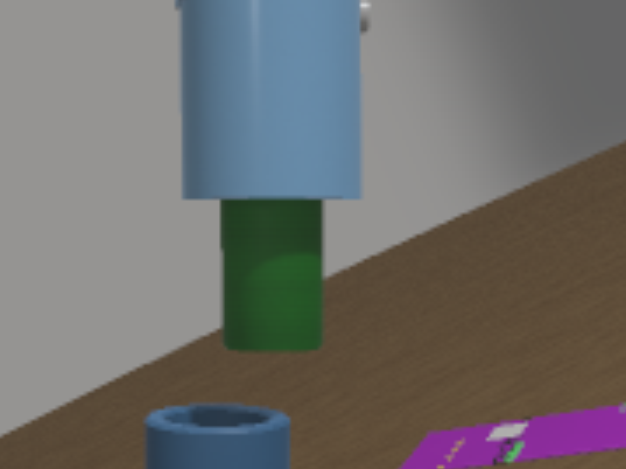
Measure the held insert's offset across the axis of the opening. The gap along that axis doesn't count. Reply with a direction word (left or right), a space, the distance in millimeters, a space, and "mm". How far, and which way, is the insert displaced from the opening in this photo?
right 5.6 mm

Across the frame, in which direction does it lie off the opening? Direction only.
right
